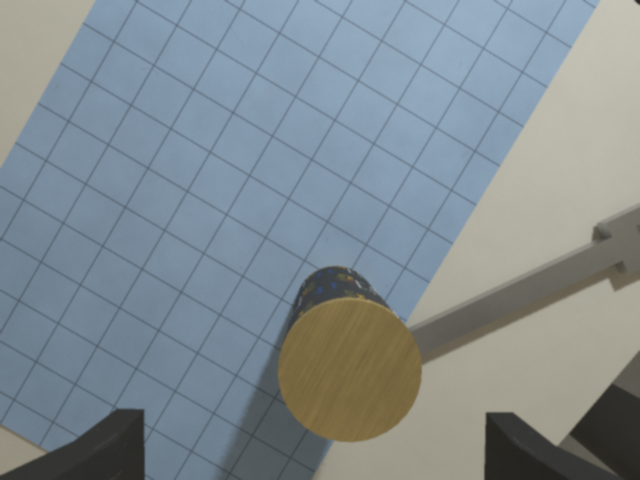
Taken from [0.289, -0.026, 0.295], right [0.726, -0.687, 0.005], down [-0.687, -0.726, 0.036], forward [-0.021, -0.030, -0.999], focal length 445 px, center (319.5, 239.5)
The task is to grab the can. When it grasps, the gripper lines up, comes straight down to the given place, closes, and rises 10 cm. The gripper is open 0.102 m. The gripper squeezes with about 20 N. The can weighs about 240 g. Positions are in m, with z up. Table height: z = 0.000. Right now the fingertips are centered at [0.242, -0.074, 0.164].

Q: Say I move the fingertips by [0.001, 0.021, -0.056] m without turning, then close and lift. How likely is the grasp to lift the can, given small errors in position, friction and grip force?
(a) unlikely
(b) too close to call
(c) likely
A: b

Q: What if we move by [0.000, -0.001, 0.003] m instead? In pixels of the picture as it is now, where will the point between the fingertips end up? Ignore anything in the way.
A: [317, 454]

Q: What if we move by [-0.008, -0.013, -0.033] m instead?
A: [322, 442]

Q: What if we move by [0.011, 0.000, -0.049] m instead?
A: [334, 369]

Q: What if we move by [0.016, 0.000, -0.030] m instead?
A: [347, 376]
